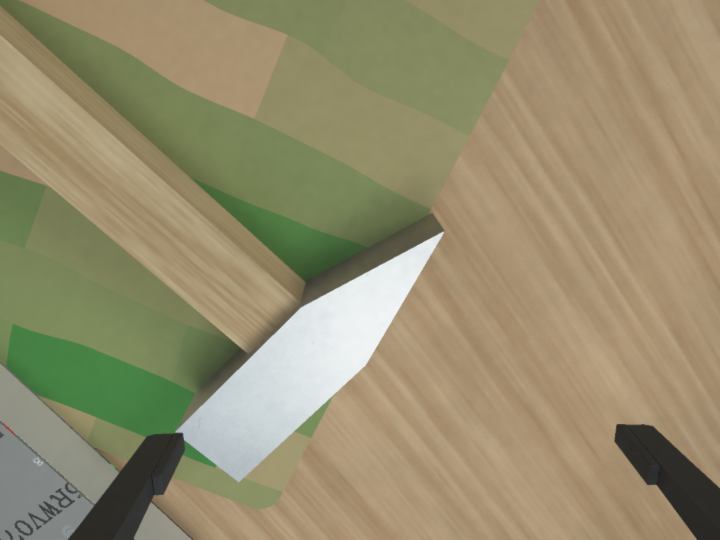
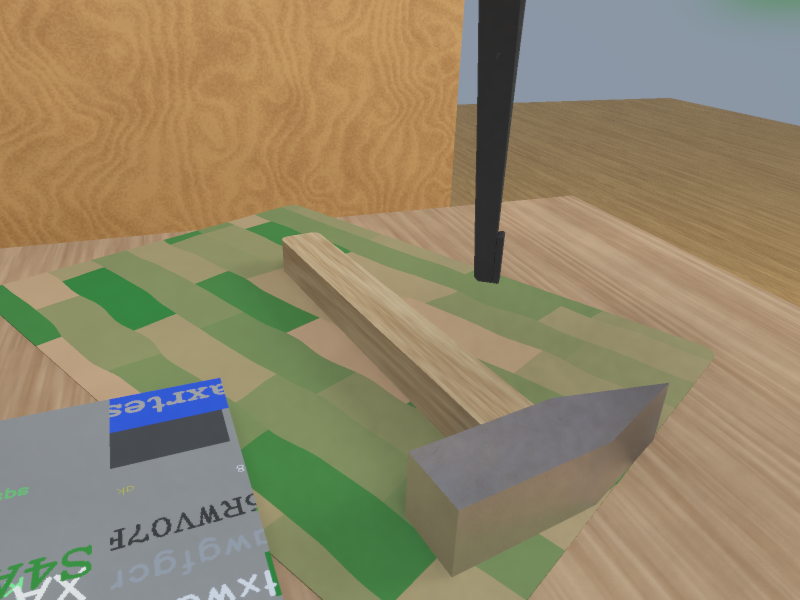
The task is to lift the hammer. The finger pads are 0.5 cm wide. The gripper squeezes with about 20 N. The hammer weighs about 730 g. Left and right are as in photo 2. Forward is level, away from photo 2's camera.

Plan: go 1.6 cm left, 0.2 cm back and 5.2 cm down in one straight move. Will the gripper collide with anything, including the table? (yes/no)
no
